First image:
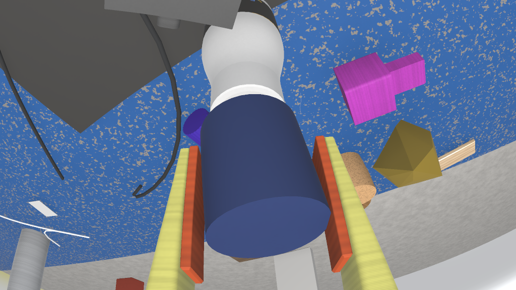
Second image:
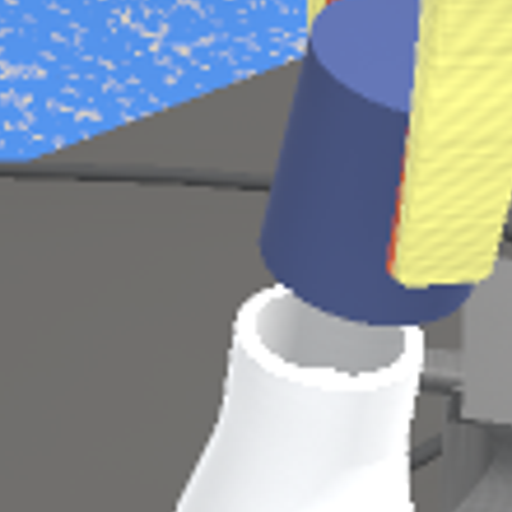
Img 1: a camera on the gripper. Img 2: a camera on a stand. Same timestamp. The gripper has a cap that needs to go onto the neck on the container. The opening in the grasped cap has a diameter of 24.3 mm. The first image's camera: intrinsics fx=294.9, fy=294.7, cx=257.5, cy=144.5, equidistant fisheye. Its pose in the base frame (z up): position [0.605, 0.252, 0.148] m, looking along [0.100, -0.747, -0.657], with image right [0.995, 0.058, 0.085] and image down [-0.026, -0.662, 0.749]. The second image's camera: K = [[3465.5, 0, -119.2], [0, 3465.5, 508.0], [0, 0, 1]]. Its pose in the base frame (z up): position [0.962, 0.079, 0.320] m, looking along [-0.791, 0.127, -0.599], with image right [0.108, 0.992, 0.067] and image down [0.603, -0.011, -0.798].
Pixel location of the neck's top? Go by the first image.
(248, 115)
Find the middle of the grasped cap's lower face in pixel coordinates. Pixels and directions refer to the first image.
(249, 133)
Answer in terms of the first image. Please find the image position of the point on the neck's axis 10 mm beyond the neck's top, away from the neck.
(250, 139)
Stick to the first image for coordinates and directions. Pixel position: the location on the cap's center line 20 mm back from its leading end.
(261, 192)
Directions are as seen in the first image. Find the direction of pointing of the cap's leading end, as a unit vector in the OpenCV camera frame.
[-0.16, -0.71, 0.69]
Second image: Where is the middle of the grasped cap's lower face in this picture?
(366, 260)
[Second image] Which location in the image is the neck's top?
(330, 332)
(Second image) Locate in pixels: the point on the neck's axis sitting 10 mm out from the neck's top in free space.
(342, 265)
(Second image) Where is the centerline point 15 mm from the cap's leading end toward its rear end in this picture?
(393, 161)
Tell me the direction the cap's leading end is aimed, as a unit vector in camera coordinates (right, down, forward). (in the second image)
[-0.13, 0.75, 0.65]
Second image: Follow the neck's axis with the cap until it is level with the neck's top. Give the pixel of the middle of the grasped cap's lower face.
(353, 329)
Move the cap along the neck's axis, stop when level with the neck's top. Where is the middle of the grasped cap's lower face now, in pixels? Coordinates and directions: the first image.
(247, 108)
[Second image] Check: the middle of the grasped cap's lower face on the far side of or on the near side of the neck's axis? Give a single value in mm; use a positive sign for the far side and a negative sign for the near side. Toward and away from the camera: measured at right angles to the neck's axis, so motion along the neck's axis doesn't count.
1.4
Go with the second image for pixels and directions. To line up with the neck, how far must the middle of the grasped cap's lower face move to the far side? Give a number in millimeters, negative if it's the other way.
-1.4
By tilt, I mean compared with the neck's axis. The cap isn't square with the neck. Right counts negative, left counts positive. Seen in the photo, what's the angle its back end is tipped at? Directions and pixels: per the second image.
-4.1°
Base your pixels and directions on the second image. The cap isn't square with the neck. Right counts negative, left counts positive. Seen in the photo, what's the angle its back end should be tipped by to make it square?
4.1°
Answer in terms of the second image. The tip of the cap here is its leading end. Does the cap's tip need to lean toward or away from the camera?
It needs to lean toward the camera.
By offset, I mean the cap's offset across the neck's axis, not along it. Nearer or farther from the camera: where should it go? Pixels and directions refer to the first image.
farther
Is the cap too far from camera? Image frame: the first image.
No
